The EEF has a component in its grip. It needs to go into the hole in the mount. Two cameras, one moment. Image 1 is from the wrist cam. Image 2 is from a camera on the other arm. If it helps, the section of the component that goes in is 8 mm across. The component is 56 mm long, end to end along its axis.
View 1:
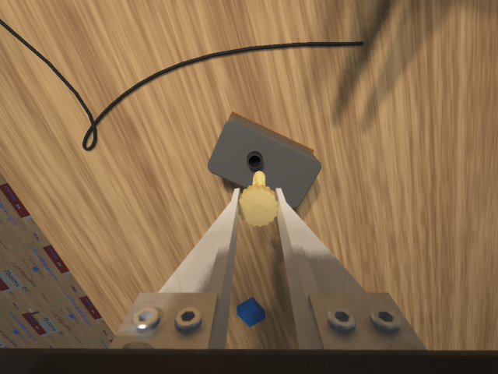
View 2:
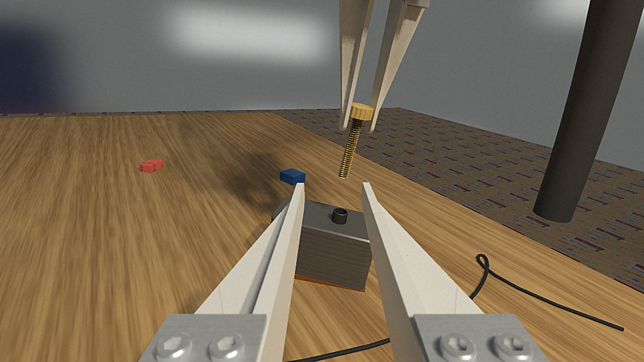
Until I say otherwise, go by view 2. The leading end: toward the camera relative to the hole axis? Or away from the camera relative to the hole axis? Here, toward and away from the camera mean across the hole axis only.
Away
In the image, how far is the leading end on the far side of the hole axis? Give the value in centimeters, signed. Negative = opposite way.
0.2
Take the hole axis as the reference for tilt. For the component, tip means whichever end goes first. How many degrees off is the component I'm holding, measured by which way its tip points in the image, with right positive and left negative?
-3°
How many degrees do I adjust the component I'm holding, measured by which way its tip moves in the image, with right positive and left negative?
3°
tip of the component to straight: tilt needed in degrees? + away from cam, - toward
-2°
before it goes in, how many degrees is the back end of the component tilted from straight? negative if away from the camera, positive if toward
+2°
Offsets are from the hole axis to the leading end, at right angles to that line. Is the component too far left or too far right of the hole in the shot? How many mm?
Left, 4 mm
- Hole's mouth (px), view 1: (254, 161)
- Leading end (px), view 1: (259, 176)
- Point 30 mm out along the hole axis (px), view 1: (254, 173)
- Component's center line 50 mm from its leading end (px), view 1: (258, 203)
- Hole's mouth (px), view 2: (340, 211)
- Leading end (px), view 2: (342, 176)
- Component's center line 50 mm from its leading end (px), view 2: (358, 114)
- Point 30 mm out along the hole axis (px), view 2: (347, 176)
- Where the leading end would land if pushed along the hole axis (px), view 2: (336, 209)
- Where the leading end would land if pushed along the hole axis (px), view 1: (258, 165)
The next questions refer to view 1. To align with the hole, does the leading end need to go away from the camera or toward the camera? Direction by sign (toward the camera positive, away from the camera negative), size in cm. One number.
0.3
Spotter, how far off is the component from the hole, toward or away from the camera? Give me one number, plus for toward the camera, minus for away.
-3 mm
